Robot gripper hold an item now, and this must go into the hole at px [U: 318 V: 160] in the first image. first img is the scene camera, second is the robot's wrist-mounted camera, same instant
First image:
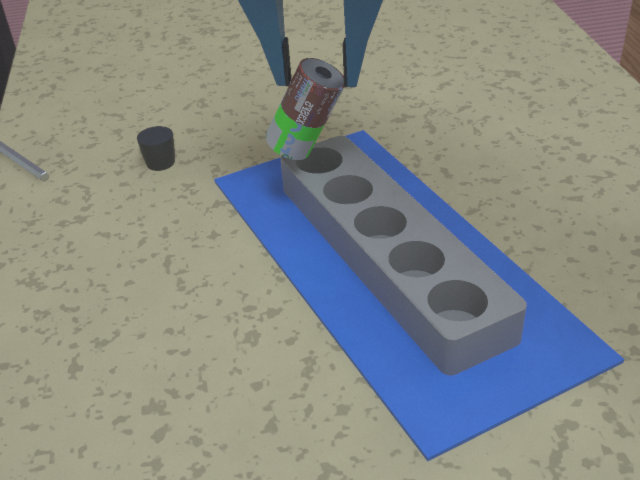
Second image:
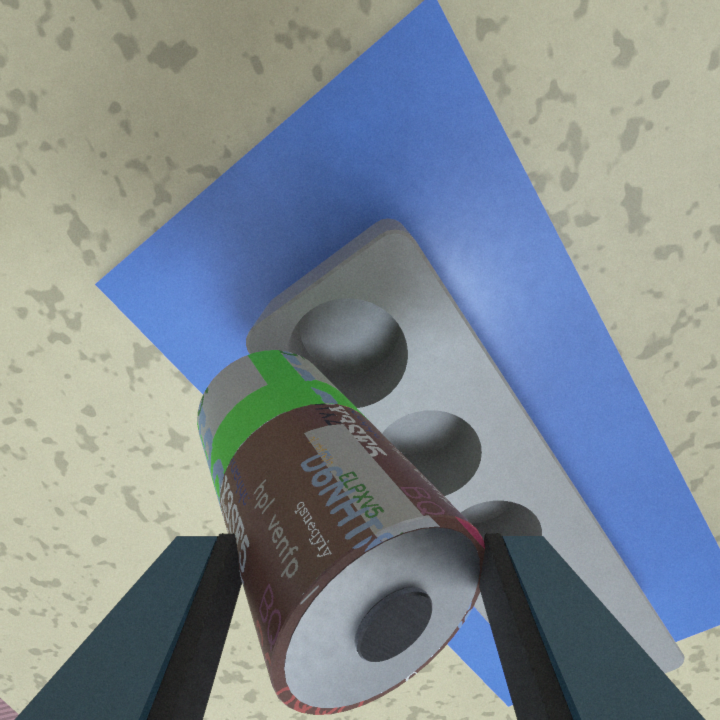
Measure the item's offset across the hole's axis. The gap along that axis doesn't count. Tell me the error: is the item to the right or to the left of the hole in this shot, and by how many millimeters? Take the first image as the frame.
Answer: To the left, 21.0 millimeters
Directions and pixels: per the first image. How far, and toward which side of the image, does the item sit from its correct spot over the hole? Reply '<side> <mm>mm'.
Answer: left 21.0mm
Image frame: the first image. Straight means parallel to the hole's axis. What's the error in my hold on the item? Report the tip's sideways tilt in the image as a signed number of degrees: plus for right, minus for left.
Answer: -26°
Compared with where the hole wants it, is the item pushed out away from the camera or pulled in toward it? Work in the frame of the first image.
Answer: Pulled in
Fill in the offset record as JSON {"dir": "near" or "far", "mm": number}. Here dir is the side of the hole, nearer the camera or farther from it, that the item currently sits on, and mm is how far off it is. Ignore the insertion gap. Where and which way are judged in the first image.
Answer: {"dir": "near", "mm": 3.4}
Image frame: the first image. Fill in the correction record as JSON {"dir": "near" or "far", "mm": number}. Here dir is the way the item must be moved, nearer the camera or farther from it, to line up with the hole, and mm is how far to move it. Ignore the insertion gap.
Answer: {"dir": "far", "mm": 3.4}
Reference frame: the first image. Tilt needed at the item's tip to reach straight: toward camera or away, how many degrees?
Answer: Toward, 6°
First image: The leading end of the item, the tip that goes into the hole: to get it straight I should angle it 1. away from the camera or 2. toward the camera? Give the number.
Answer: 2
